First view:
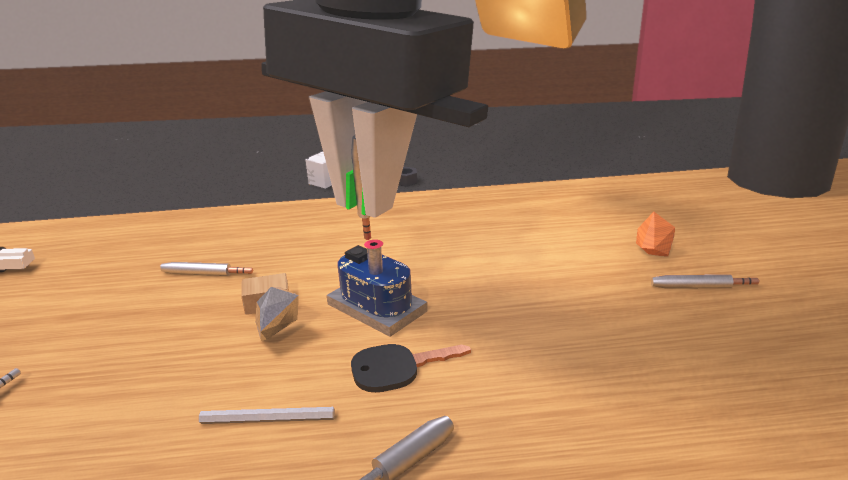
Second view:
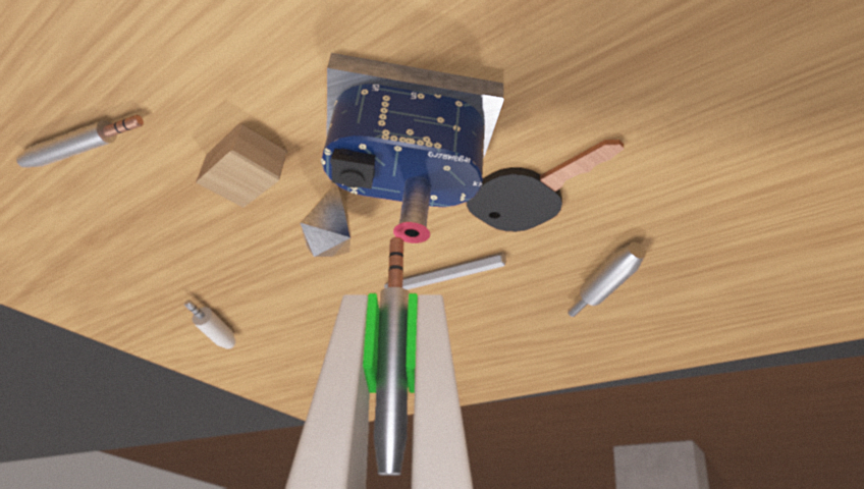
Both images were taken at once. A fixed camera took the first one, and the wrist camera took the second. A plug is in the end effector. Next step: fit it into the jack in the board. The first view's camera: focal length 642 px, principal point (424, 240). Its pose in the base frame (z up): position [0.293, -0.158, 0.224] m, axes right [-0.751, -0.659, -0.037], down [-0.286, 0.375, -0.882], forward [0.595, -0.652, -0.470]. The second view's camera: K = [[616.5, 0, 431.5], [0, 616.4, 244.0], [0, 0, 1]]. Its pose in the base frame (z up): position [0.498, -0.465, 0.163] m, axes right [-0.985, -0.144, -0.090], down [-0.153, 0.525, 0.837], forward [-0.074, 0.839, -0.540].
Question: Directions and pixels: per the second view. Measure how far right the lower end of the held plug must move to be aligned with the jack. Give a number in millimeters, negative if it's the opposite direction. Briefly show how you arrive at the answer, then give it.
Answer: Tip at (396, 238), jack at (411, 233)
Gap along the axis ≈ 2.1 mm
Pushed straight in, it lands at (397, 231)
Its miss has a component of 14.0 px left
Scale that way ≈ 4.09 px/mm
Offset = 14.0 / 4.09 = 3.4 mm
Answer: 3.4
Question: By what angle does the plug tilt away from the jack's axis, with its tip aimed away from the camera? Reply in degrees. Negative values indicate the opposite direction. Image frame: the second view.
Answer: -6
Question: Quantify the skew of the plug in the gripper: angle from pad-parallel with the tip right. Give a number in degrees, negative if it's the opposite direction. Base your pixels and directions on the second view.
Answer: 0
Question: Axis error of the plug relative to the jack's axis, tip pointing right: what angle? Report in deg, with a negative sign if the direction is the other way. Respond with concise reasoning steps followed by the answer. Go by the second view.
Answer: Tip at (396, 238)
50 mm back along its center line: (389, 454)
If it were straight, that would be at (366, 448)
The difference has a component of 24.1 px right
At about 4.93 px/mm, that's 24.1 / 4.93 = 4.9 mm
Its rear end leans asin(4.9 / 50) = 6° that way, so its tip points left
Answer: -6
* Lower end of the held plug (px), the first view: (367, 238)
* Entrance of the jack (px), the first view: (373, 244)
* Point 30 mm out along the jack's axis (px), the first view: (368, 185)
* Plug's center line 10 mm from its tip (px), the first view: (366, 221)
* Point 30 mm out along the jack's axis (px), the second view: (397, 346)
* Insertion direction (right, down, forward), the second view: [0.09, -0.84, 0.54]
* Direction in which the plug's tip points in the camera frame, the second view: [0.00, -0.90, 0.44]
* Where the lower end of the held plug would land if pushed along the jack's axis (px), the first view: (368, 242)
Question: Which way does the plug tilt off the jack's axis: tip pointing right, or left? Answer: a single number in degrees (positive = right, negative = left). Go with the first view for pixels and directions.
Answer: 0
